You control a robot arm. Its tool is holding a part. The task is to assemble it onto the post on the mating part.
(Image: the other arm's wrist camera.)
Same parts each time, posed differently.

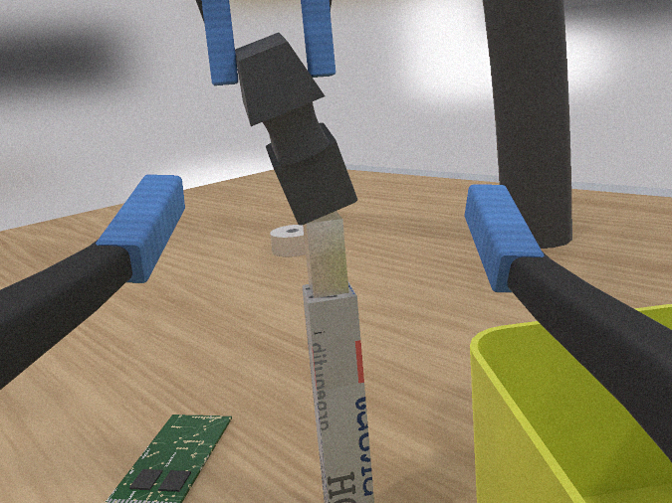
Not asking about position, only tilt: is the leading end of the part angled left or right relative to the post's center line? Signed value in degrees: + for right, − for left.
15
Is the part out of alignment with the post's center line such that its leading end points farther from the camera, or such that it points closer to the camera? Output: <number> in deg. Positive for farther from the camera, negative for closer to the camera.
16
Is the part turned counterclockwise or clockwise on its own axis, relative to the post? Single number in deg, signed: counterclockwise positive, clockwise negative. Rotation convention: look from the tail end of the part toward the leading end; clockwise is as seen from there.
0
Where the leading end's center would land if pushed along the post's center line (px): (323, 215)

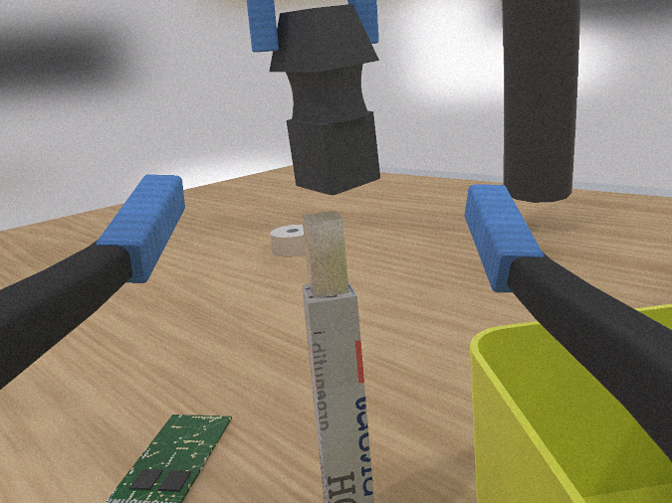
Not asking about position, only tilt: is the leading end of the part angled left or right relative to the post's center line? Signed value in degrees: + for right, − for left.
2
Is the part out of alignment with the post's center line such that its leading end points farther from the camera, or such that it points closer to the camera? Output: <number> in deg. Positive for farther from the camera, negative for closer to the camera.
5
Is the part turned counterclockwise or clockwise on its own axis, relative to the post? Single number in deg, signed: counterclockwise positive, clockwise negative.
27
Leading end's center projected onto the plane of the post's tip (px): (340, 216)

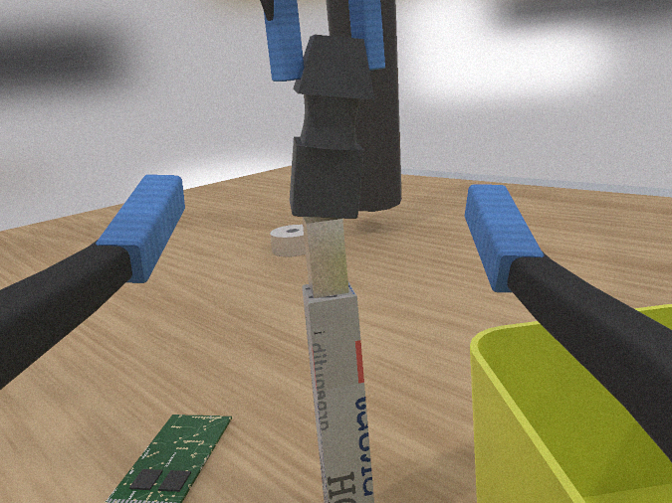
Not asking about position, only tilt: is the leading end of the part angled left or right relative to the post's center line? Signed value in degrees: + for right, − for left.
-9
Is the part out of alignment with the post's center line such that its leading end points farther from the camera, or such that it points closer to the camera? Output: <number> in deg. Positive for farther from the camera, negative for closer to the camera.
1
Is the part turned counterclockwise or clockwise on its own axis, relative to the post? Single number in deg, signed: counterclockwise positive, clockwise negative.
-3
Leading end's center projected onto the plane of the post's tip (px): (323, 218)

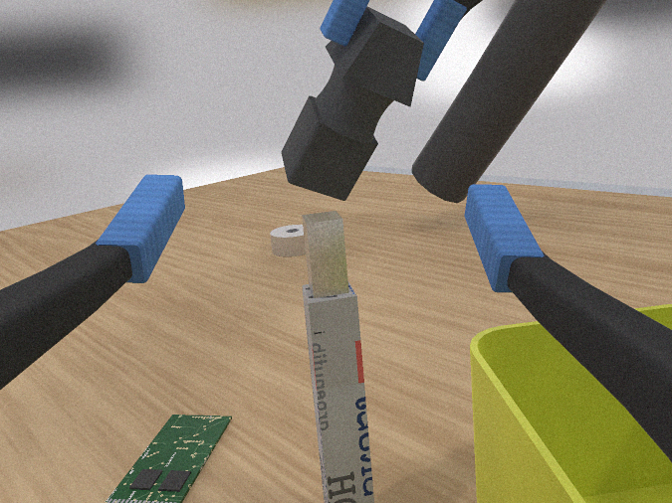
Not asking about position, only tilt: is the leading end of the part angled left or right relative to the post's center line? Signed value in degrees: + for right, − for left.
-30
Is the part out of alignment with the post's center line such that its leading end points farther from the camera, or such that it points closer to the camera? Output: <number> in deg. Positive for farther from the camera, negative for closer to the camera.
18
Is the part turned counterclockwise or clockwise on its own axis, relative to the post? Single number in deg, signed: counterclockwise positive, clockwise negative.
5
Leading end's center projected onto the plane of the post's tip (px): (316, 217)

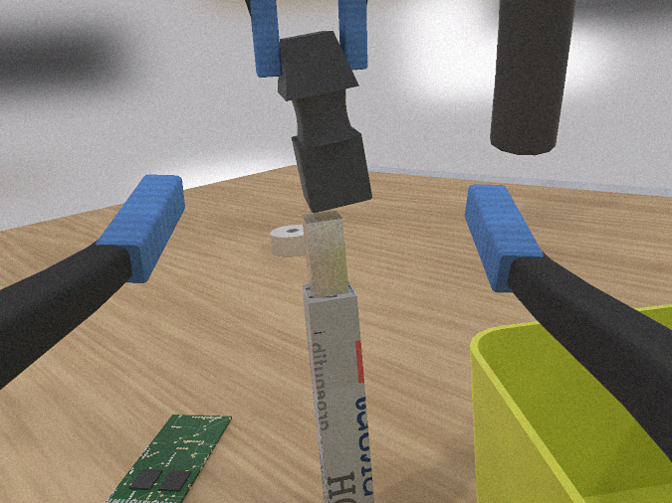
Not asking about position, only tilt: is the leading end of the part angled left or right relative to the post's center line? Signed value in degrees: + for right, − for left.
6
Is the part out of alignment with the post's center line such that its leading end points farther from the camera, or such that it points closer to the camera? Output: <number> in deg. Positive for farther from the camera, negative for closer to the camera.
6
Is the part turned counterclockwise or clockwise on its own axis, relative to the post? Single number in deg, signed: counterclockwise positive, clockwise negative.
0
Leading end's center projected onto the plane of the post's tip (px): (338, 211)

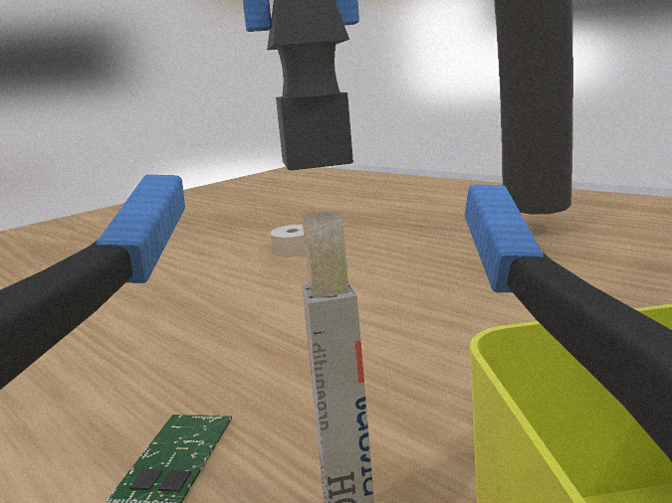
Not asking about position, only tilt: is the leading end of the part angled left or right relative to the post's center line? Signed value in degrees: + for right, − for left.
0
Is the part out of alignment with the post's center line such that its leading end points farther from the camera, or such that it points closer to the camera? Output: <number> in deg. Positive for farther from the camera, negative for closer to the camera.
0
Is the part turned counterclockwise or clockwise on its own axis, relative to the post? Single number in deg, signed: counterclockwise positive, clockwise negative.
0
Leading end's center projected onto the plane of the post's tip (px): (321, 216)

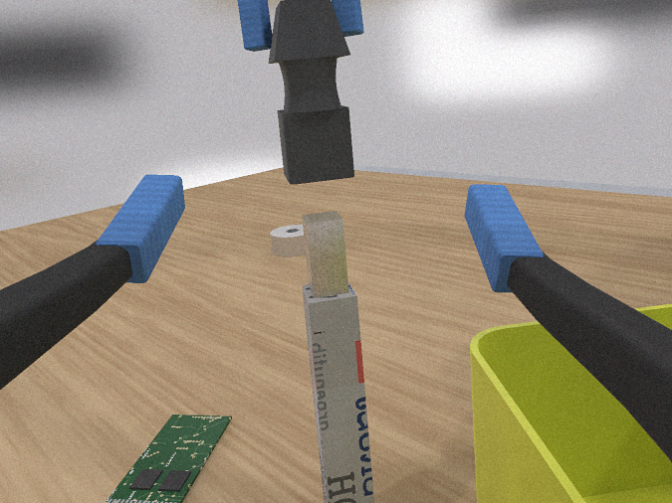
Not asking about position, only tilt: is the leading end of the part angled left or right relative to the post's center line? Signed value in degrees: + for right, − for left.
0
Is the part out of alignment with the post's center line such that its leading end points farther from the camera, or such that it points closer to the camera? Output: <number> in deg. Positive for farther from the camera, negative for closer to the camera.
0
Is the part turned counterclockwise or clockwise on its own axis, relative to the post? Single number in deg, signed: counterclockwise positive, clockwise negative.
0
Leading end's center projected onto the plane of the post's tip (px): (321, 216)

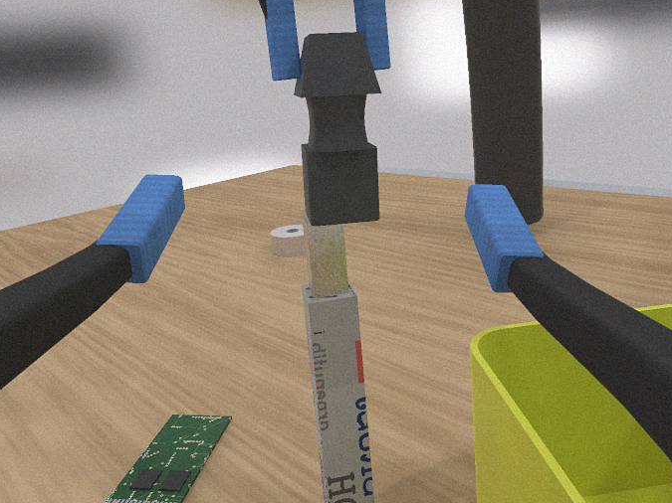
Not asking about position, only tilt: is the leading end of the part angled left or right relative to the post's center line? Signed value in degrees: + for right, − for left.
-2
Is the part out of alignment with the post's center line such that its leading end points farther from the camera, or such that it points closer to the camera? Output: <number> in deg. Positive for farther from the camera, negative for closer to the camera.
0
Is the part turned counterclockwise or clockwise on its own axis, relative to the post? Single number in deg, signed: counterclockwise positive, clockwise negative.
-2
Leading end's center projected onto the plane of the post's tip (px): (341, 224)
